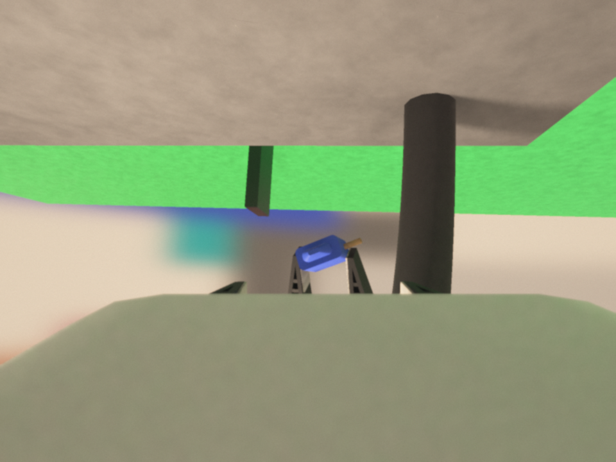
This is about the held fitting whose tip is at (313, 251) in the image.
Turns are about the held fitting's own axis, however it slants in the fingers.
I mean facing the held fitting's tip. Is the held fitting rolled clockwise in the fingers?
No
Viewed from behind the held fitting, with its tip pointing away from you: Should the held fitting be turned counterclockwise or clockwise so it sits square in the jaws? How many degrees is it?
Counterclockwise, 22°
